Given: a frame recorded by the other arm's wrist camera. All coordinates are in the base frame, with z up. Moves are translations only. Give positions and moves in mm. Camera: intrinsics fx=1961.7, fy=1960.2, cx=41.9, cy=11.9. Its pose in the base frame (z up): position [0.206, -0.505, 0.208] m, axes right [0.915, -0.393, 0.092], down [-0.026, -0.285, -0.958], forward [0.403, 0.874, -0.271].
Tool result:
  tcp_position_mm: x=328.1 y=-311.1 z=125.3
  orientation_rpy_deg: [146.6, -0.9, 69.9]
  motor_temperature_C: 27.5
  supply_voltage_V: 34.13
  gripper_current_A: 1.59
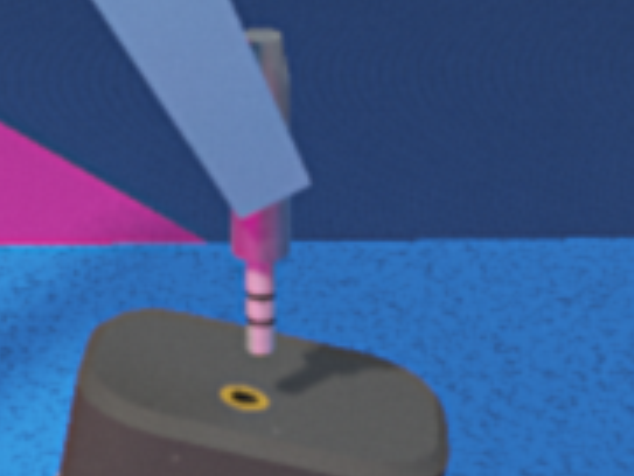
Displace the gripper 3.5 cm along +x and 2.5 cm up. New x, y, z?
x=363.1 y=-311.1 z=150.3

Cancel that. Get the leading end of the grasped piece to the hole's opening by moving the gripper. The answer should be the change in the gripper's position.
x=-0.7 y=1.3 z=-7.1
